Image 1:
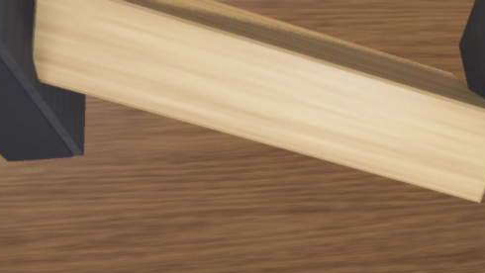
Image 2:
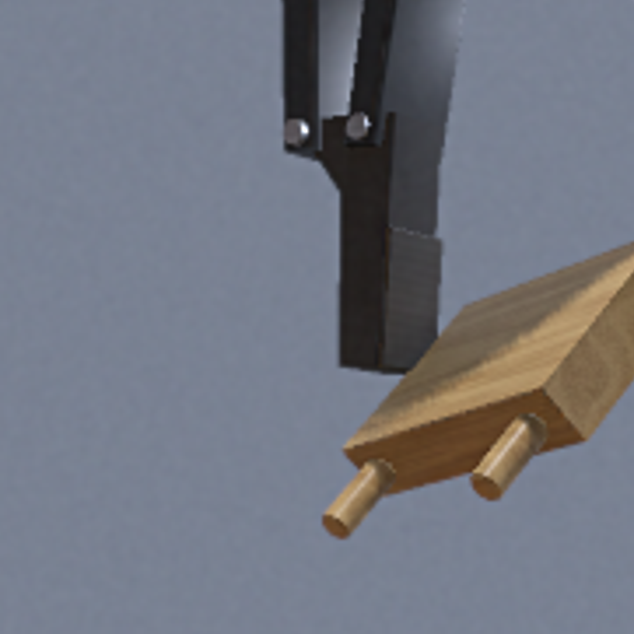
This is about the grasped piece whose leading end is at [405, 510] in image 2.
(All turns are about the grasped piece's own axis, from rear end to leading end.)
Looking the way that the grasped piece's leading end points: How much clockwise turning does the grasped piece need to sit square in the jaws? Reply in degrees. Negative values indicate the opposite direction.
-19
